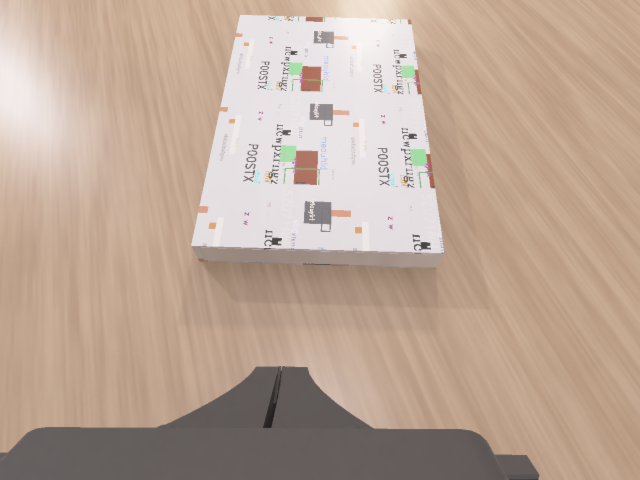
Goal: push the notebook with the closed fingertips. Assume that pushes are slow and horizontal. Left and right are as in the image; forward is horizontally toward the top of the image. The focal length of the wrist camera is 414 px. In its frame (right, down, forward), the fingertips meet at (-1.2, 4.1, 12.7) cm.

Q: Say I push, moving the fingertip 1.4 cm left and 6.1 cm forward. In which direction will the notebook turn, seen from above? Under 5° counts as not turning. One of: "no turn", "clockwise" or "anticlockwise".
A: clockwise
